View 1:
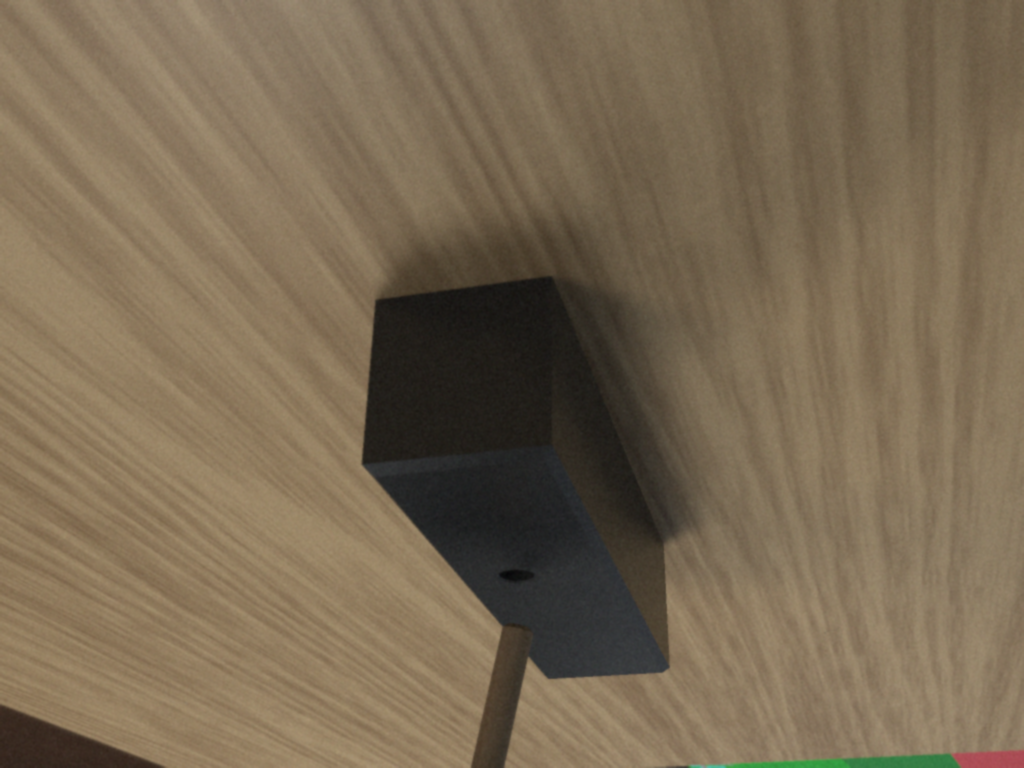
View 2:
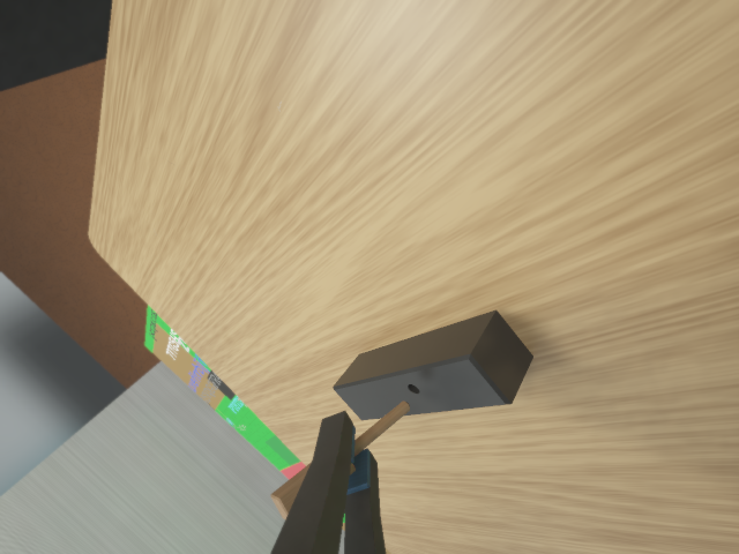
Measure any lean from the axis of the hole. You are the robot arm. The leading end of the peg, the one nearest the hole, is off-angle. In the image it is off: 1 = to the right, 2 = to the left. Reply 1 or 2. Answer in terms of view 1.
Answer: 1

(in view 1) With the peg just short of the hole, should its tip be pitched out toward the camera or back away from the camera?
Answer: Back away from the camera

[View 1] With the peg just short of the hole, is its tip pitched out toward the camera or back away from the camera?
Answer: Out toward the camera

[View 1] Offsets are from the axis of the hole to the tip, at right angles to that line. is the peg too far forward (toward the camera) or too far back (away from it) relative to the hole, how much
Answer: too far forward, 1.3 mm

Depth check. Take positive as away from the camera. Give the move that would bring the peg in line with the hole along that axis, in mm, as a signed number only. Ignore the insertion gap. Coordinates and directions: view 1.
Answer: +1.3

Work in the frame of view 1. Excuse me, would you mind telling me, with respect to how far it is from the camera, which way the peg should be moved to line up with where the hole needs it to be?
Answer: Farther from the camera
